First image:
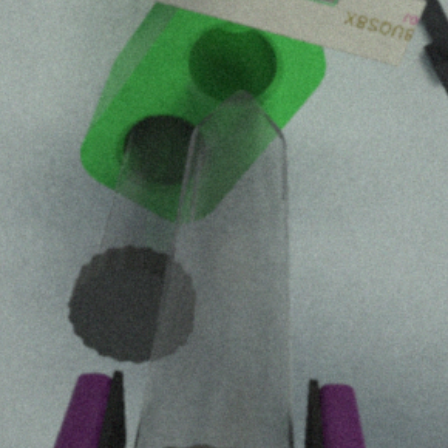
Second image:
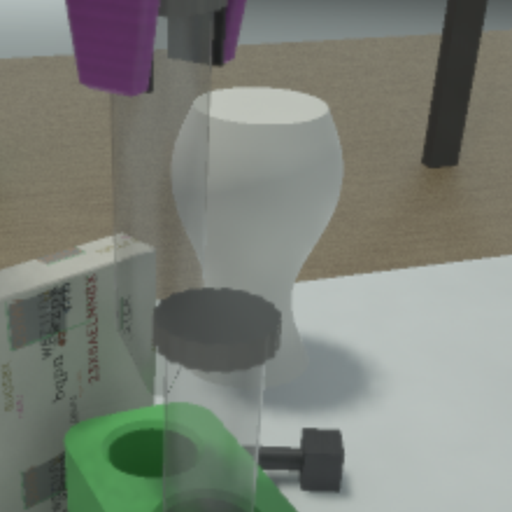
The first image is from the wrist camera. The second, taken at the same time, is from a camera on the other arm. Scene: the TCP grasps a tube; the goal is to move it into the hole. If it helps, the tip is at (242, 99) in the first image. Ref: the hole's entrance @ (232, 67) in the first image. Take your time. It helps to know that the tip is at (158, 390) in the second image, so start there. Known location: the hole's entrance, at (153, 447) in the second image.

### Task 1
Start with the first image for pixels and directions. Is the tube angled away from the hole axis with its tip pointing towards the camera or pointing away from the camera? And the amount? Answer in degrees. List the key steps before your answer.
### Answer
If it were straight, the tube would be seen about 33° from end-on
It's seen about 34° from end-on
Its back end leans 34 - 33 = 1° away from the camera, so its tip points towards the camera
Final answer: 1° towards

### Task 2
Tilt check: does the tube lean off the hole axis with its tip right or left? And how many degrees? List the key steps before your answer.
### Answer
Tip at (242, 99)
50 mm back along its center line: (231, 228)
If it were straight, that would be at (236, 226)
The difference has a component of 4.7 px left
At about 4.57 px/mm, that's 4.7 / 4.57 = 1.0 mm
Its back end leans asin(1.0 / 50) = 1° that way, so its tip points right
Final answer: 1° right
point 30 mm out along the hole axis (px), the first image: (228, 124)
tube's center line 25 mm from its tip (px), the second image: (159, 315)
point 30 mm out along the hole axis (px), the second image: (153, 360)
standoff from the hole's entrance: 18.2 mm
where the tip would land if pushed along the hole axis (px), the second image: (158, 441)
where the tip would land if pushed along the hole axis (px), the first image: (243, 67)

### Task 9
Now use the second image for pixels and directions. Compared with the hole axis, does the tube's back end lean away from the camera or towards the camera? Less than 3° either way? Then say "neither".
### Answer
neither

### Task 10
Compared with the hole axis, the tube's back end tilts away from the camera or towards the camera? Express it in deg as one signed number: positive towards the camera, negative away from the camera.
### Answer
1
